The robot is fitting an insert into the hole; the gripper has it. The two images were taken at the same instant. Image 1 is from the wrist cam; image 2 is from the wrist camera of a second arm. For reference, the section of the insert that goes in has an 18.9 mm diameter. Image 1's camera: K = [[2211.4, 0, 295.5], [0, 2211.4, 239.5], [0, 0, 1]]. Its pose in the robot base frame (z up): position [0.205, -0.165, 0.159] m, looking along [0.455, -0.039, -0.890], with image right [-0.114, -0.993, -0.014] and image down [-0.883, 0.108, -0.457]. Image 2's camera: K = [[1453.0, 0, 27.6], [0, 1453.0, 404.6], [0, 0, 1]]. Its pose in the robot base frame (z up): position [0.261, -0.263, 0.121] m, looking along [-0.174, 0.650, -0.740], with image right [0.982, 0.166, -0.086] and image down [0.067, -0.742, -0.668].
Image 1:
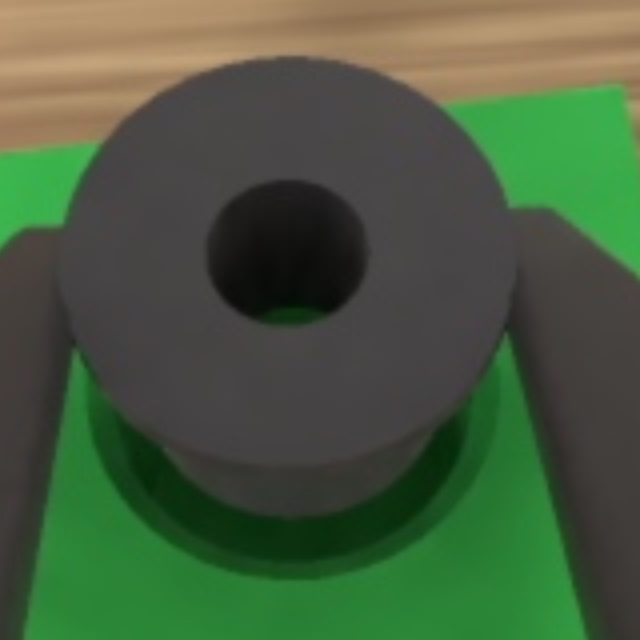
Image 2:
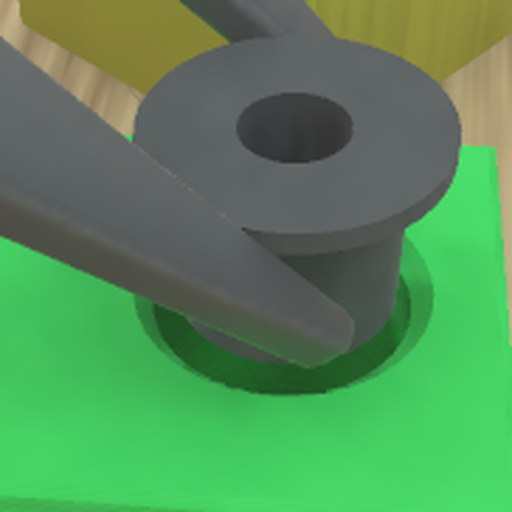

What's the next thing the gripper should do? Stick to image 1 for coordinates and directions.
It's lined up and straight, so guide it straight in.

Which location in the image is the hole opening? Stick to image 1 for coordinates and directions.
(292, 381)

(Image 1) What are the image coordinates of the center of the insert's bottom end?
(293, 374)

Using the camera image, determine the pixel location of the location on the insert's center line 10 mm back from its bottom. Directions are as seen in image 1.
(290, 306)

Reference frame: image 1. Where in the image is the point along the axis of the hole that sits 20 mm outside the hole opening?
(286, 234)

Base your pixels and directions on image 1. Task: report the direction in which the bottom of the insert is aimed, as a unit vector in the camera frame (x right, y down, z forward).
[0.02, 0.45, 0.89]

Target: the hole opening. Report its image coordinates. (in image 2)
(281, 287)

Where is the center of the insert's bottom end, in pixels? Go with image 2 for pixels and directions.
(285, 286)

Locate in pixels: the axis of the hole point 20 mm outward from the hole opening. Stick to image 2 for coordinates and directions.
(292, 99)

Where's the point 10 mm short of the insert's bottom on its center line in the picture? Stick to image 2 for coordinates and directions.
(290, 197)

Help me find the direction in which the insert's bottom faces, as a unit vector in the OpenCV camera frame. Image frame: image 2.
[0.09, 0.67, 0.73]

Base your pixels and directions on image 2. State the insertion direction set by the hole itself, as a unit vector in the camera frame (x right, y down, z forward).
[0.09, 0.67, 0.74]

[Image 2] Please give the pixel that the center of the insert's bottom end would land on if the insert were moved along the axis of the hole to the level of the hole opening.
(285, 288)

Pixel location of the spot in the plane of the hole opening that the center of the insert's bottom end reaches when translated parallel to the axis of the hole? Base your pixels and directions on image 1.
(293, 375)

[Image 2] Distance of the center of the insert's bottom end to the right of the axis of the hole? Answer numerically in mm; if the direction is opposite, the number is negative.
0
